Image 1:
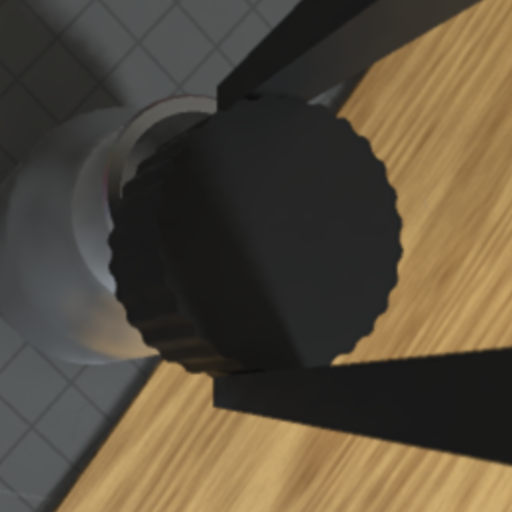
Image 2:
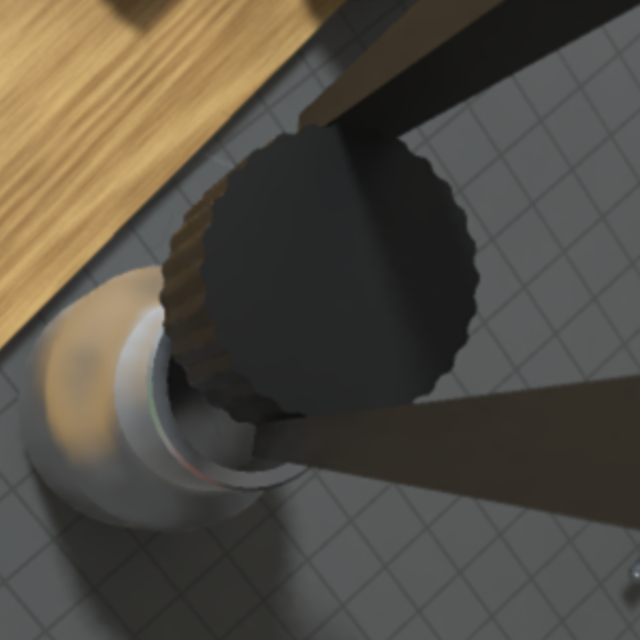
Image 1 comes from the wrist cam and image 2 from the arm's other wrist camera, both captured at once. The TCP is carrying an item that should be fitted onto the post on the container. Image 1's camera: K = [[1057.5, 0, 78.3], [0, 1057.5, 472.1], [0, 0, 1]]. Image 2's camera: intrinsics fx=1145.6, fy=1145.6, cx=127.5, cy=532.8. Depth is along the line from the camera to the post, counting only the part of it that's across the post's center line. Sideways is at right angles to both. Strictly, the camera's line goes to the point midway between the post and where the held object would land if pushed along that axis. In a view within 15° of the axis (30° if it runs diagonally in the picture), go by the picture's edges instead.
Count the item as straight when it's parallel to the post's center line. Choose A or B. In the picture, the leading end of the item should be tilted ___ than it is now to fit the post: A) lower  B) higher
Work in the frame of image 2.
B
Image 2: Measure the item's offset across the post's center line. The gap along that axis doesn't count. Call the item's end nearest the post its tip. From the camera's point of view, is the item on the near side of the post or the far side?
The far side.
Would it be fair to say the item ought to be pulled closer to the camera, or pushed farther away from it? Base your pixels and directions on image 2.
pulled
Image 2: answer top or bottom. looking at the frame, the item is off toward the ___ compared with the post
top
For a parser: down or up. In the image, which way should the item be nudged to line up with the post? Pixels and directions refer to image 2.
down
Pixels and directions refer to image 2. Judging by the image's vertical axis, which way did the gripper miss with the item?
Up
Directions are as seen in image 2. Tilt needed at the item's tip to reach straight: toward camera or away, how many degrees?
Toward, 1.8°
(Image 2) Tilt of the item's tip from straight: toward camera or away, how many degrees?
Away, 1.8°
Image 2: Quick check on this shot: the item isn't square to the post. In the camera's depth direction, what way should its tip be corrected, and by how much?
Toward the camera, 1.8°
